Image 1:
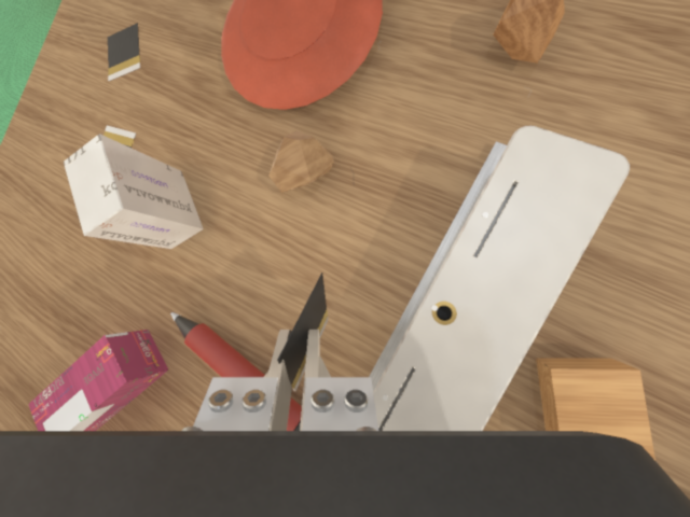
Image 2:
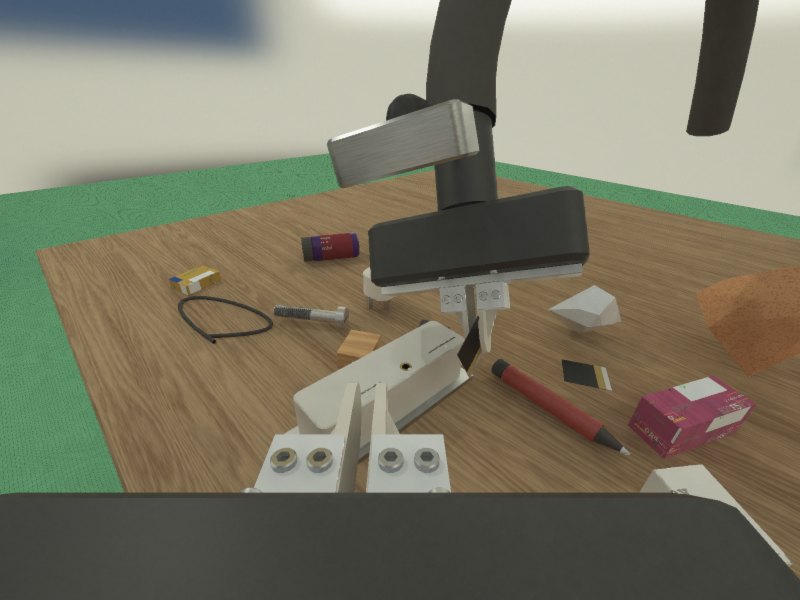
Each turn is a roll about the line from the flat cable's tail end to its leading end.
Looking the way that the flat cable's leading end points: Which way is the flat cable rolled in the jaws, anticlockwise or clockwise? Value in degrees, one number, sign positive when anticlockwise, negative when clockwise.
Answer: -23
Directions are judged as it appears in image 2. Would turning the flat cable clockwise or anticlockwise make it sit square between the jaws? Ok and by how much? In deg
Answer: 23° anticlockwise
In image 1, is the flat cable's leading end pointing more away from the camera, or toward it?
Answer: away
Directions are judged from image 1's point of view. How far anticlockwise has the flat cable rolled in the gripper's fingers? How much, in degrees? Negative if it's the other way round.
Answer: -23
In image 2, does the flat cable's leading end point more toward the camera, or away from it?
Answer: away
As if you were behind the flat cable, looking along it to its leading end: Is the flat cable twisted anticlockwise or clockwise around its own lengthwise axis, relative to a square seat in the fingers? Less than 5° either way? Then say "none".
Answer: clockwise
